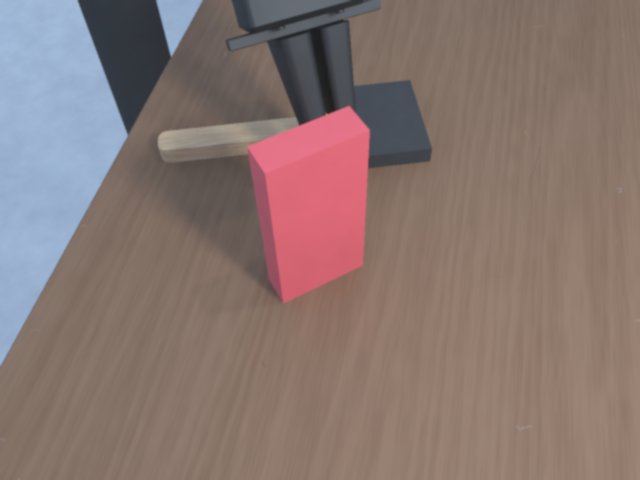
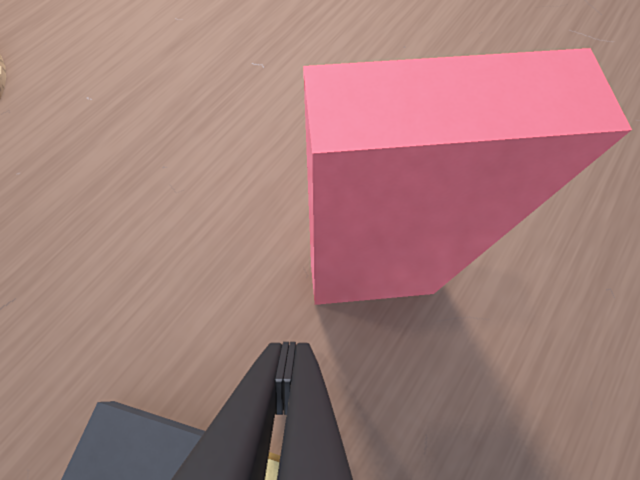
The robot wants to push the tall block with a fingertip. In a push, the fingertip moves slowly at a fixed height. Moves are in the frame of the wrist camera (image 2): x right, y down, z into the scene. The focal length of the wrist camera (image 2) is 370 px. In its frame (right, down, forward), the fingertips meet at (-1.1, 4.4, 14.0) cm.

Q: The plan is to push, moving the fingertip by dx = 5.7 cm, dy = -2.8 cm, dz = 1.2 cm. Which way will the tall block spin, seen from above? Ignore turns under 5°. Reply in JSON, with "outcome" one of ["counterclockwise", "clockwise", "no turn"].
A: {"outcome": "counterclockwise"}

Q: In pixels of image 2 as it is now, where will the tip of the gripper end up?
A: (431, 279)

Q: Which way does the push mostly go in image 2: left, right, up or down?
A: right

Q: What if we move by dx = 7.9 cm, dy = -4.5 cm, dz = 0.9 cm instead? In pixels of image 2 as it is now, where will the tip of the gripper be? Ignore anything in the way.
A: (487, 236)

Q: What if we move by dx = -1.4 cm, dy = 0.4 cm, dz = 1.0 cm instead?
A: (257, 357)

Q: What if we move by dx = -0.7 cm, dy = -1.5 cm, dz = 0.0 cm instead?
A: (271, 316)
